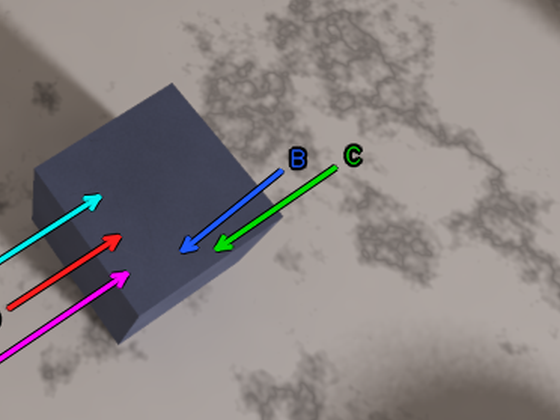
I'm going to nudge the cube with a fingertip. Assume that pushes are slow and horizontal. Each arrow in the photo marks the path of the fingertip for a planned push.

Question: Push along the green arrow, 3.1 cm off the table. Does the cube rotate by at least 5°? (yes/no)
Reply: yes
